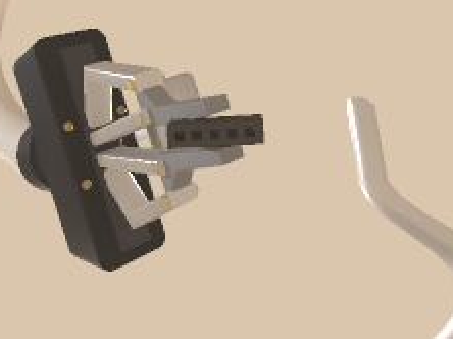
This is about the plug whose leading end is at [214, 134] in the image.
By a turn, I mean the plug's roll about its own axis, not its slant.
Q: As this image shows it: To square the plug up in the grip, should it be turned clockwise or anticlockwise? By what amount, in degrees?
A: 13° anticlockwise

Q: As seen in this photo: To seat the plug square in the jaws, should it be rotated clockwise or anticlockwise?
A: anticlockwise
